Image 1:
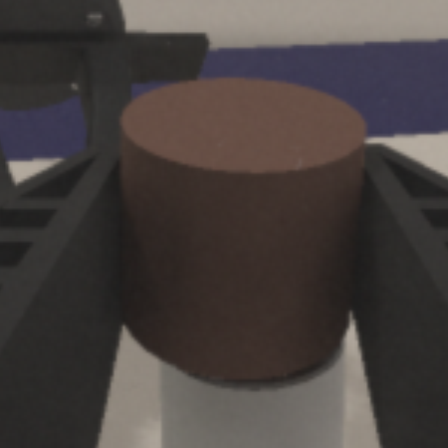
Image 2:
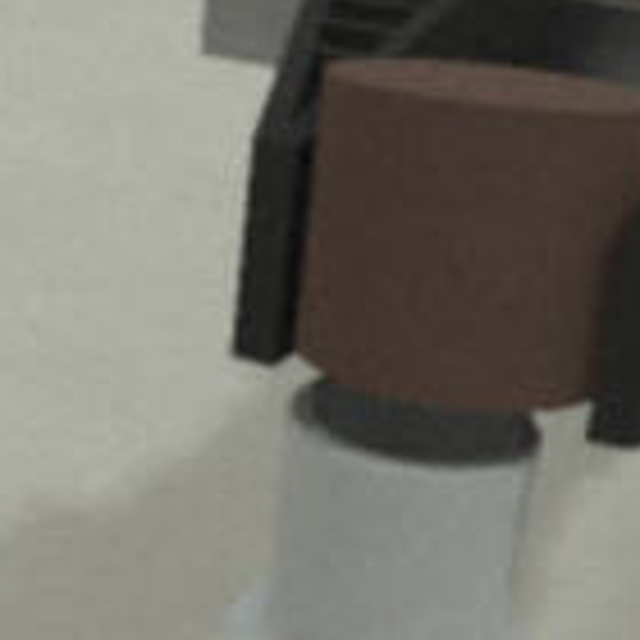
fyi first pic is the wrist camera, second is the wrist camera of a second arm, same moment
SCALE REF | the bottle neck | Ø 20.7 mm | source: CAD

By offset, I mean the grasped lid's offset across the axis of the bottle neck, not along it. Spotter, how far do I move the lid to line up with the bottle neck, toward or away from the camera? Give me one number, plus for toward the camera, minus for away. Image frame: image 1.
-2 mm
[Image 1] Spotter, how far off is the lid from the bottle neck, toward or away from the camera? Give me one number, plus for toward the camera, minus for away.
+2 mm
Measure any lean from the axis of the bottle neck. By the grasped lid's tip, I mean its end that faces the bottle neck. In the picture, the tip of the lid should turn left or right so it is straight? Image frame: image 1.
right
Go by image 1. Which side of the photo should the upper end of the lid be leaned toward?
The left.
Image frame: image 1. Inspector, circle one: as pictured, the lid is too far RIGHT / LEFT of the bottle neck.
Left
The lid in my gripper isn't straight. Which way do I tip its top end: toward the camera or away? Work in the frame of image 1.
Away from the camera.
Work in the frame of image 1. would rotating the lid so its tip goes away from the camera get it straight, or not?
no
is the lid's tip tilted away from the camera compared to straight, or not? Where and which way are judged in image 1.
yes
